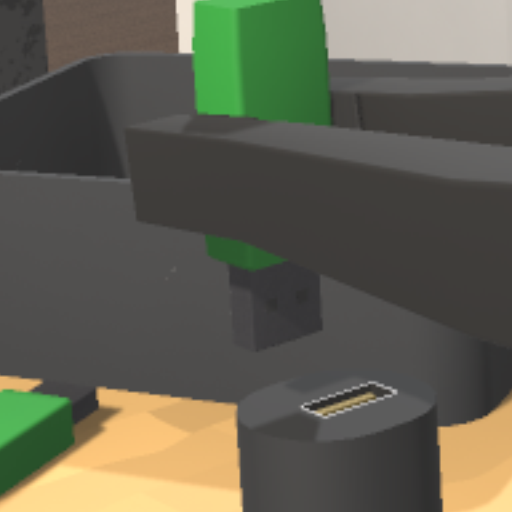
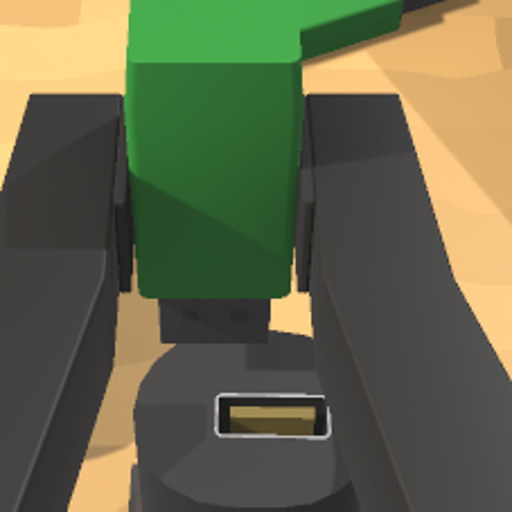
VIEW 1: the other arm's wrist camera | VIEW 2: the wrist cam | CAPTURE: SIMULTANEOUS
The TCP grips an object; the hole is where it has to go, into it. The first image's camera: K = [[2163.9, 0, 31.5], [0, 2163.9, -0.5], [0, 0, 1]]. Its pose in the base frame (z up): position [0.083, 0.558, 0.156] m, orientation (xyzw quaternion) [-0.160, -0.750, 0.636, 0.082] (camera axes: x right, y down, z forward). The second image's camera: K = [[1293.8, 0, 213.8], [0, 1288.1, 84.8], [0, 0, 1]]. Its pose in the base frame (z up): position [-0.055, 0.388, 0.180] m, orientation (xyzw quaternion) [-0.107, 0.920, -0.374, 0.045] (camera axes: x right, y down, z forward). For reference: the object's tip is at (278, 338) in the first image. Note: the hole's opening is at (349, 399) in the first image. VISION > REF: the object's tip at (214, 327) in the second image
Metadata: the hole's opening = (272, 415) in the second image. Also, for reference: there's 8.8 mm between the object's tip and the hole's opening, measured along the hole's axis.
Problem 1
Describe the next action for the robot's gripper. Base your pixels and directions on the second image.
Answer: Move the object 7 mm right and 6 mm toward the camera. Then guide it straight in.
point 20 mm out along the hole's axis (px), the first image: (341, 255)
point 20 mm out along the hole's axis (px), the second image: (278, 315)
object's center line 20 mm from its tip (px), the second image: (214, 216)
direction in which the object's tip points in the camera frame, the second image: [0.00, 0.70, 0.72]
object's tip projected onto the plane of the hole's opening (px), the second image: (214, 370)
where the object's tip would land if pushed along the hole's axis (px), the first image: (282, 401)
